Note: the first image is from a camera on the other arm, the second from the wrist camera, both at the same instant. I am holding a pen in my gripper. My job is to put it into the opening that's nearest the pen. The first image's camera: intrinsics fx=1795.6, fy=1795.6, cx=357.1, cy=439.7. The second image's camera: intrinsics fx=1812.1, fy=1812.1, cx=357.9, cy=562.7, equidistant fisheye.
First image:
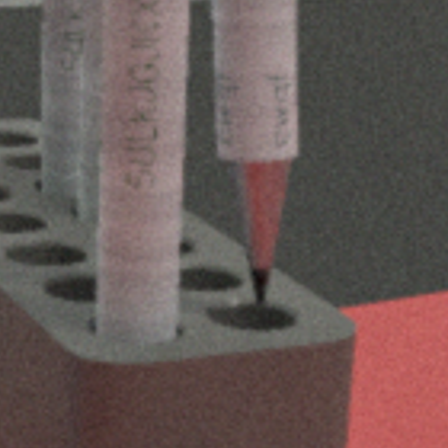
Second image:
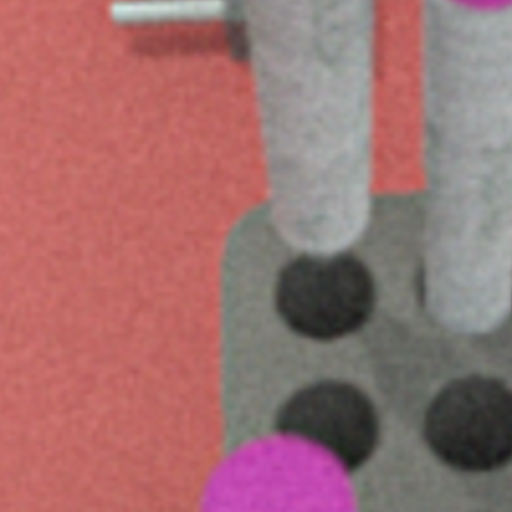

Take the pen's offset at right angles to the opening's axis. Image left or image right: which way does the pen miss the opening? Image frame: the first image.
Image right
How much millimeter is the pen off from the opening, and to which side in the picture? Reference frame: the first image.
0.9 mm to the right
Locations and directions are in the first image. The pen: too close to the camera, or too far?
Too close
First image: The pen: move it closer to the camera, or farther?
Farther
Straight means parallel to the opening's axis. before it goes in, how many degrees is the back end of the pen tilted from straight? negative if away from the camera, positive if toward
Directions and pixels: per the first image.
-4.2°
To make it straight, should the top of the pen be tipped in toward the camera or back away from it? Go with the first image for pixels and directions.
It should be tipped 4.2 degrees in toward the camera.
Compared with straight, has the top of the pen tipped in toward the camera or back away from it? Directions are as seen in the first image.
It has tipped 4.2 degrees back away from the camera.
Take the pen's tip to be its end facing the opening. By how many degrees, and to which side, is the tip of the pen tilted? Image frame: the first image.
4.4° to the right
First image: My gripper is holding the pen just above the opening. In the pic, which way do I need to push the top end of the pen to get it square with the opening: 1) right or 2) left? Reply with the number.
1
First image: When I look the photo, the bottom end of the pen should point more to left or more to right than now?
left
